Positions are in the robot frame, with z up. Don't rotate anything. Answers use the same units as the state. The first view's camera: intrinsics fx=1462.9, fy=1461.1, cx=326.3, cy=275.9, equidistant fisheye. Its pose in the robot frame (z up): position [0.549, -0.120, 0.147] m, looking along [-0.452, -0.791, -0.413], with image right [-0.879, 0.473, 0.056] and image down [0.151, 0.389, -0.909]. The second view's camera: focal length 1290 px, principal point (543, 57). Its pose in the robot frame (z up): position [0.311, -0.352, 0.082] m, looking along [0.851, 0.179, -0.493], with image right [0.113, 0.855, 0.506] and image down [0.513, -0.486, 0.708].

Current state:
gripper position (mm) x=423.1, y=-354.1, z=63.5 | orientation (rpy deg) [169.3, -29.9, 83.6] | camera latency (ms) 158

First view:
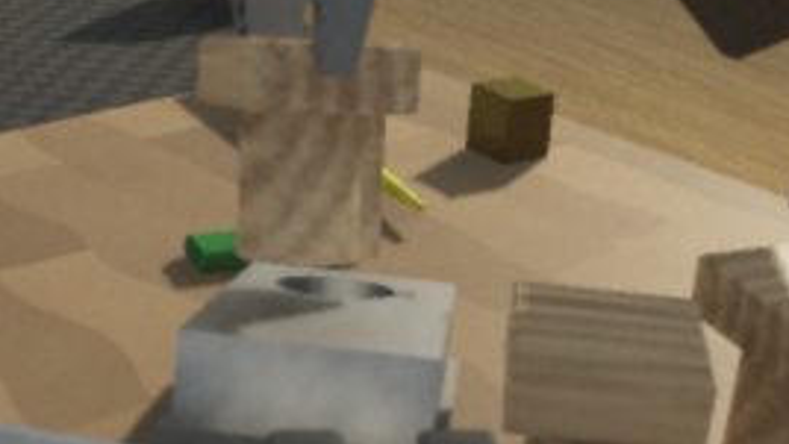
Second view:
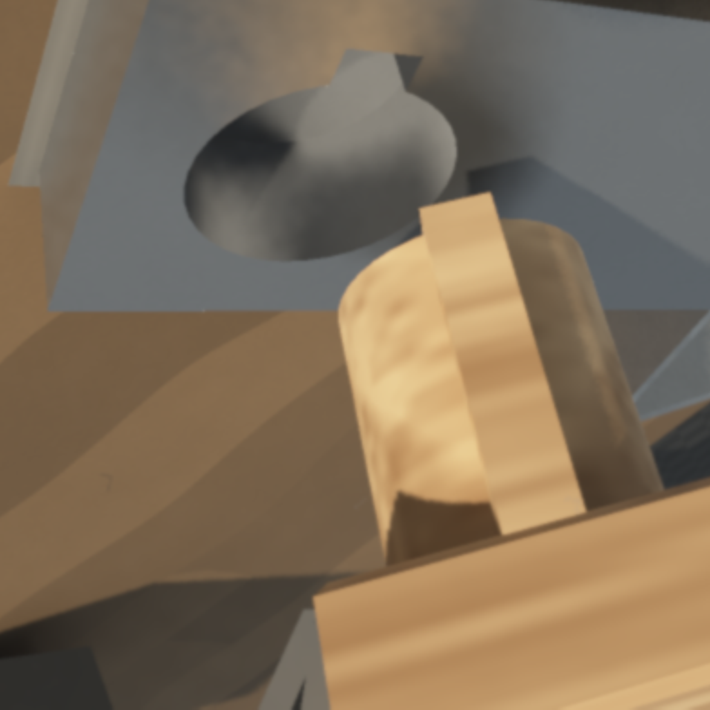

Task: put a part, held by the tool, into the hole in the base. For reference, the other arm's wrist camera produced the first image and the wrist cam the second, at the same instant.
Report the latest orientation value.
[169.3, -29.9, 83.6]
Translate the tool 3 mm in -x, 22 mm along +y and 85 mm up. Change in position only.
x=-3.0, y=22.0, z=85.0
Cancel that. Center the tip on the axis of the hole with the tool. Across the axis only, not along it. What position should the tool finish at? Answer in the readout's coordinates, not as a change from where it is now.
x=409.6, y=-361.7, z=59.8
